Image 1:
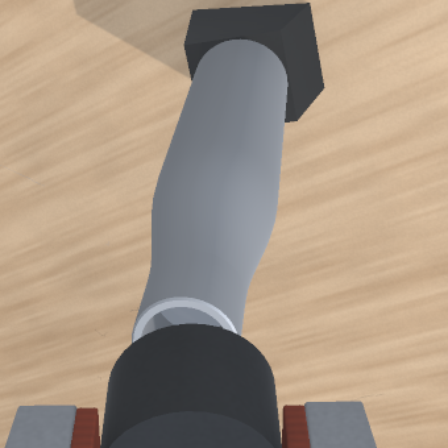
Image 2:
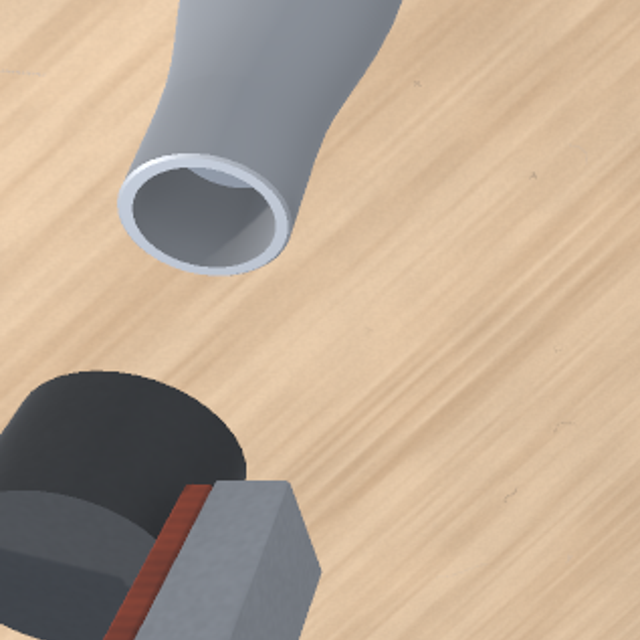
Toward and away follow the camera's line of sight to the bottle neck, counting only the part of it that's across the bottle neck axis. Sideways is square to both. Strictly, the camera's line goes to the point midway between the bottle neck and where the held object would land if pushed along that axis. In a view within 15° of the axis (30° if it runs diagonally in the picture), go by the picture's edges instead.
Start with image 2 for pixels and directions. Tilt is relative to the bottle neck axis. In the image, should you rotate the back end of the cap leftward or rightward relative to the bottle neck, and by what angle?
Rightward, 7°
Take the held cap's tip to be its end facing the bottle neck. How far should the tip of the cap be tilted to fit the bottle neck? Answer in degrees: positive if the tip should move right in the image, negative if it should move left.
-7°
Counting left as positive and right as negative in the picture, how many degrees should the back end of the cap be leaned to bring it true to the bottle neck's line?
-7°
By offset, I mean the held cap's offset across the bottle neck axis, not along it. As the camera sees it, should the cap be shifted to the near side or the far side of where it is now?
the near side
